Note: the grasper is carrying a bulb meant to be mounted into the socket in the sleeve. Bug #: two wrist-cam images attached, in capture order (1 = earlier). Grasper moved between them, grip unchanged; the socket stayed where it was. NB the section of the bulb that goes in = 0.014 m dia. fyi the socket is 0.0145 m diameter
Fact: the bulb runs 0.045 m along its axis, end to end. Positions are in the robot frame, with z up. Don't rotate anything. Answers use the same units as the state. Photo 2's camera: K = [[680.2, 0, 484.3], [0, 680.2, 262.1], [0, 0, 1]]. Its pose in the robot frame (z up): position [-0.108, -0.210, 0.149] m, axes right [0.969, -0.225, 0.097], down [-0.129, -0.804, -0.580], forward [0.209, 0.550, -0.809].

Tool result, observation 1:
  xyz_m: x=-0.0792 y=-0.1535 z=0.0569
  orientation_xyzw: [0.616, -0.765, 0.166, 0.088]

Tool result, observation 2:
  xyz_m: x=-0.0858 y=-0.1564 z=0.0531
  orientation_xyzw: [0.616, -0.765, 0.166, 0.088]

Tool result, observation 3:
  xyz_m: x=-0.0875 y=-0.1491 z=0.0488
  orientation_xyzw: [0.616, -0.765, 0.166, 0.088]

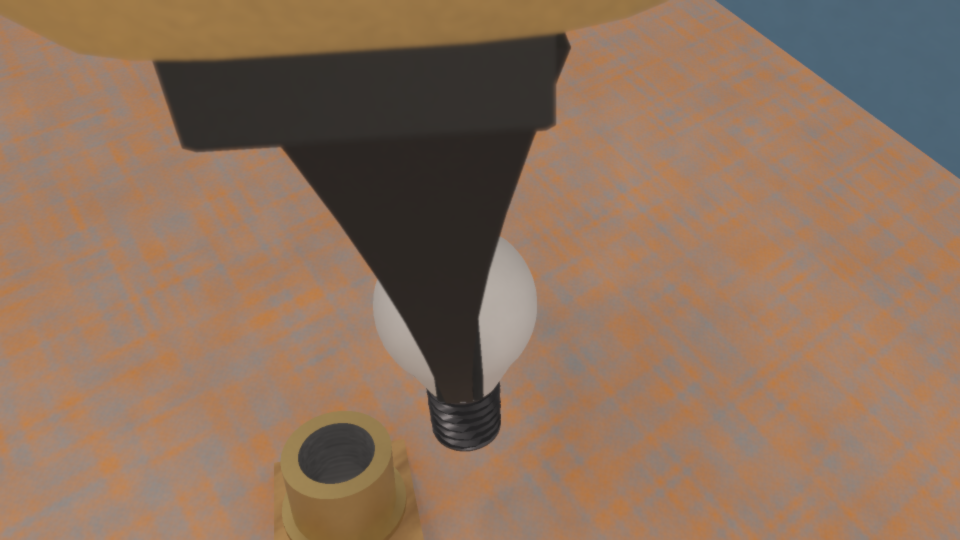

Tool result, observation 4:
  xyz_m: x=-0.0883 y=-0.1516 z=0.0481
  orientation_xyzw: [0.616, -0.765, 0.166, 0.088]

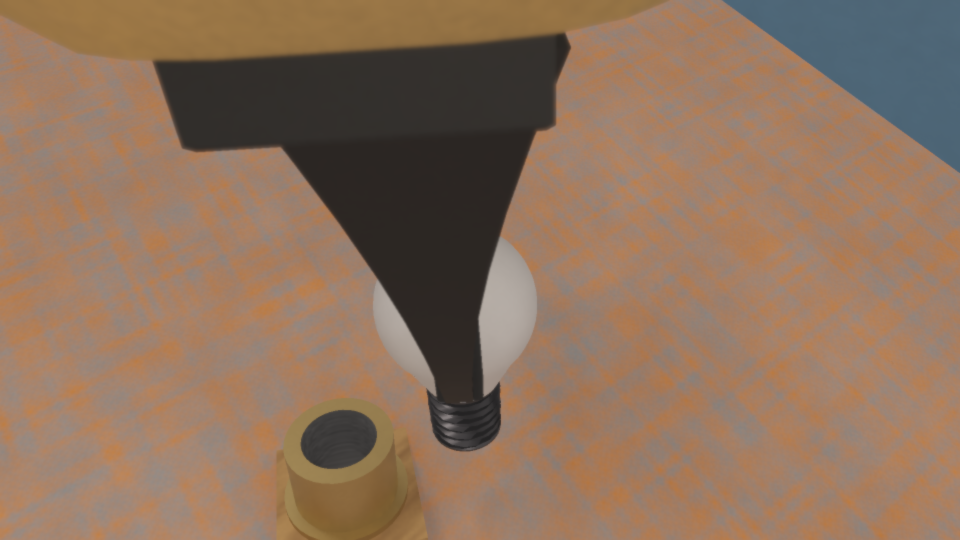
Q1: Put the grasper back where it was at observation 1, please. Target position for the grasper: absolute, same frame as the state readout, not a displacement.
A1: x=-0.0792 y=-0.1535 z=0.0569
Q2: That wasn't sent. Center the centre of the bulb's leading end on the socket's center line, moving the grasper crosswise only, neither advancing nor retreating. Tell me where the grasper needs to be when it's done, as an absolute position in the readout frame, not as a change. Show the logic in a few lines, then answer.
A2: Now at x=-0.0883 y=-0.1516 z=0.0481
Move by x=-0.0246 y=0.0029 z=-0.0010
x: -0.0883 - 0.0246 = -0.1129
y: -0.1516 + 0.0029 = -0.1487
z: 0.0481 - 0.0010 = 0.0471
Answer: x=-0.1129 y=-0.1487 z=0.0471
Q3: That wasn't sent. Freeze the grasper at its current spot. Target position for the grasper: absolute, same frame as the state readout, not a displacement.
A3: x=-0.0883 y=-0.1516 z=0.0481
